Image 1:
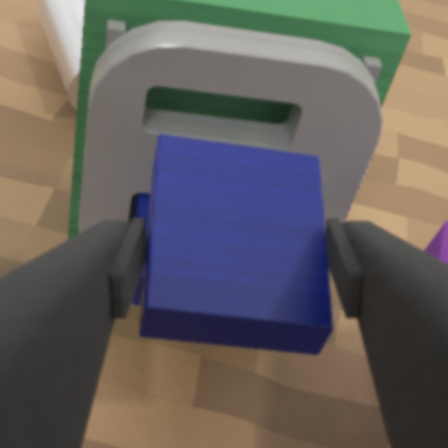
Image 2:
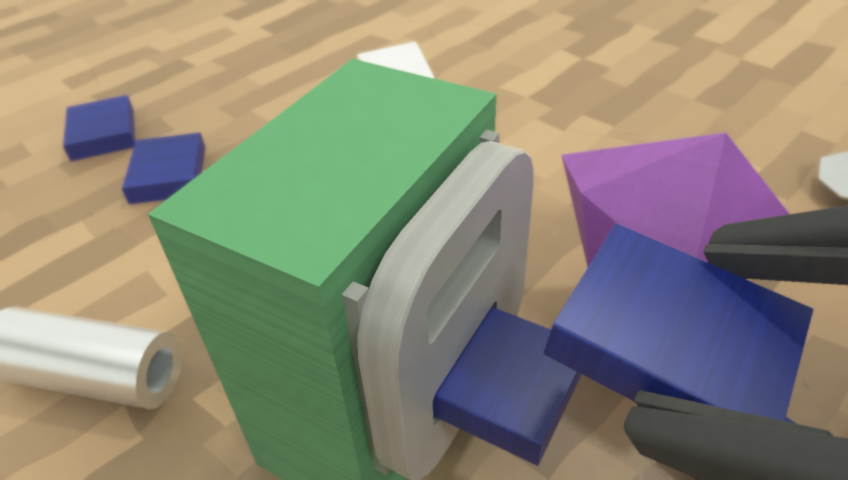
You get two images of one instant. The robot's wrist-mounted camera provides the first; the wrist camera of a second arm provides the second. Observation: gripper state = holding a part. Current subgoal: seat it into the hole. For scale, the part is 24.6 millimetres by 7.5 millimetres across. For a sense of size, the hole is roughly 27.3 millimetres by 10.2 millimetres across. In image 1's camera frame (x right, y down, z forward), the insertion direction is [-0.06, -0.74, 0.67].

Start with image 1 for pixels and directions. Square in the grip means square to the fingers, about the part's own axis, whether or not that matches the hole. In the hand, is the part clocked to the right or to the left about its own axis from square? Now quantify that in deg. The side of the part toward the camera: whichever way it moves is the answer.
right, 11°
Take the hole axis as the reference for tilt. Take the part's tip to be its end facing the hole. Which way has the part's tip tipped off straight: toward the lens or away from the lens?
Toward the lens, by 6°.
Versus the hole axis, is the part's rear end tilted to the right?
no
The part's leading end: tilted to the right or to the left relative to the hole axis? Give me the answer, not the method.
right
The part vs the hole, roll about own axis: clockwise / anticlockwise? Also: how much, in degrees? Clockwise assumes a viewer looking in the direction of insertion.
0°
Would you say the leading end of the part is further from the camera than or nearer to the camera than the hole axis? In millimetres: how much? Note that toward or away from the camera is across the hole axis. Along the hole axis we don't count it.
nearer, 6.8 mm
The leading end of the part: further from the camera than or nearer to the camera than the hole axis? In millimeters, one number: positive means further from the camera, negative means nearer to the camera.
-6.8
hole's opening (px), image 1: (222,118)
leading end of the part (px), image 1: (235,161)
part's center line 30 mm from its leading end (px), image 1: (235,331)
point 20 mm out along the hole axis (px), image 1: (228,197)
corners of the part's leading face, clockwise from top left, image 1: (158,132), (320,156), (307,188), (152,167)
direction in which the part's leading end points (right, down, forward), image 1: [0.00, -0.80, 0.60]
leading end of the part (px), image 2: (581,285)
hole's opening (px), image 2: (467,273)
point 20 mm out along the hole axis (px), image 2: (579,315)
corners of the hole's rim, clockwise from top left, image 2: (502,205), (499,246), (429,348), (426,307)
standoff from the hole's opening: 19.5 mm
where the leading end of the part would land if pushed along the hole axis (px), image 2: (466,244)
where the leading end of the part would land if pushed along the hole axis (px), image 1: (228,85)
